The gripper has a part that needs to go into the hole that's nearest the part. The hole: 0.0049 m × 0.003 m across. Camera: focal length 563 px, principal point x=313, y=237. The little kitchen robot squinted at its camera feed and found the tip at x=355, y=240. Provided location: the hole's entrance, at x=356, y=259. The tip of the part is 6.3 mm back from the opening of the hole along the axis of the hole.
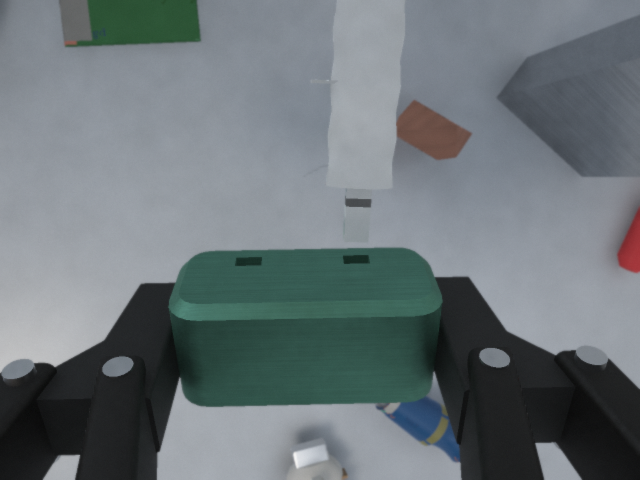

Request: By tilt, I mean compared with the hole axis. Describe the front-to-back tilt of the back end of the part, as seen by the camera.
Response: Leaning away from the camera

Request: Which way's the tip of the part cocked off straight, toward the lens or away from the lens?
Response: Toward

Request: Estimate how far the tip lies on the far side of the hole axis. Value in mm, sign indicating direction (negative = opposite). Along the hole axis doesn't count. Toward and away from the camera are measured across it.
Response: -4.0

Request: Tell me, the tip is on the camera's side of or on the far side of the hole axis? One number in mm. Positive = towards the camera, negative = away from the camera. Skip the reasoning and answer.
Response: 4.0

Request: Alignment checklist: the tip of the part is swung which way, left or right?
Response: left

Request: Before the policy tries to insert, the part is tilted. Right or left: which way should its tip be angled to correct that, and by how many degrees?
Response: Right, 2 degrees

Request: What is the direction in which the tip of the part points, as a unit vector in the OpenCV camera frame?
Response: [-0.04, 0.96, 0.28]

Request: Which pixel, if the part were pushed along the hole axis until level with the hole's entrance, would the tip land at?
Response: x=354, y=270
